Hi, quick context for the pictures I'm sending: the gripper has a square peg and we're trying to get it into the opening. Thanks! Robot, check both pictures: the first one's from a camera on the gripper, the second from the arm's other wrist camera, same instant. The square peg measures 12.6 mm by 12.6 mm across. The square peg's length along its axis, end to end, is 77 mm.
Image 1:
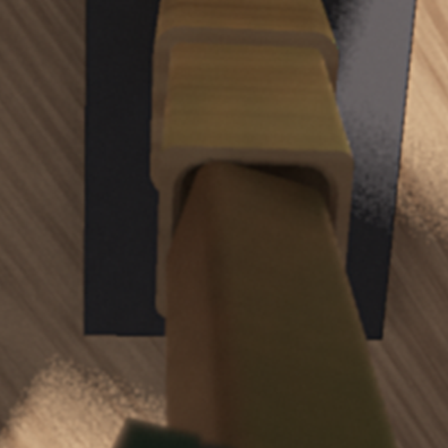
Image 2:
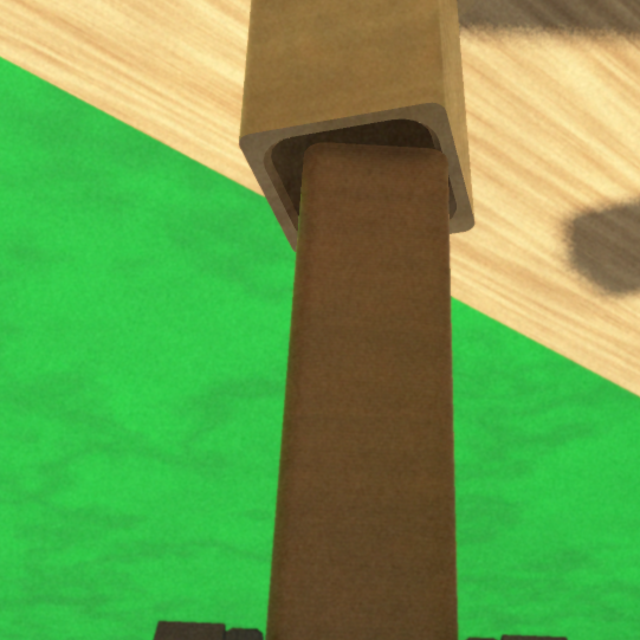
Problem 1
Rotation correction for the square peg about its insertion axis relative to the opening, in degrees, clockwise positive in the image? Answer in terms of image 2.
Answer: -16.8
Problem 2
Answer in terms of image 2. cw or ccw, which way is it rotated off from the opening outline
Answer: cw
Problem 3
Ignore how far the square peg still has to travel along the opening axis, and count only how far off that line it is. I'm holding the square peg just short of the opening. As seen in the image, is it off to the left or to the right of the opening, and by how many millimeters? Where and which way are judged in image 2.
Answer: To the right, 0.9 mm
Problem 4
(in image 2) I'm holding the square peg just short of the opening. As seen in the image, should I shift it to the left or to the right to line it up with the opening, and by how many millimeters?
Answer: To the left, 0.9 mm
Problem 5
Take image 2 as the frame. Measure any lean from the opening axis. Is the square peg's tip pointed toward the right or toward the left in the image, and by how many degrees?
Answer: Toward the right, 1.9°
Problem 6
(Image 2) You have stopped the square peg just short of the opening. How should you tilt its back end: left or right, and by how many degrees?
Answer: Right, 1.9°
